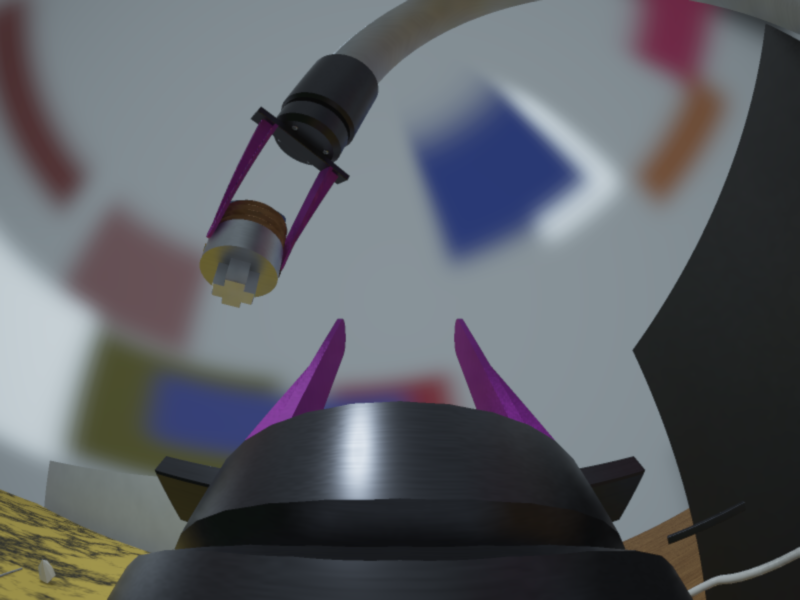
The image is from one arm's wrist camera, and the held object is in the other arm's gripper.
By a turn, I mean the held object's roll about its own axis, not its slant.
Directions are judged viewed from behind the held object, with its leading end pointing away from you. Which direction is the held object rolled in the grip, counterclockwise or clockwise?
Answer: Clockwise
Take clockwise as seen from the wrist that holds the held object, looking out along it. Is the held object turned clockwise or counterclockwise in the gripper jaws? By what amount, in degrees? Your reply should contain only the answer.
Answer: Clockwise, 20.2°
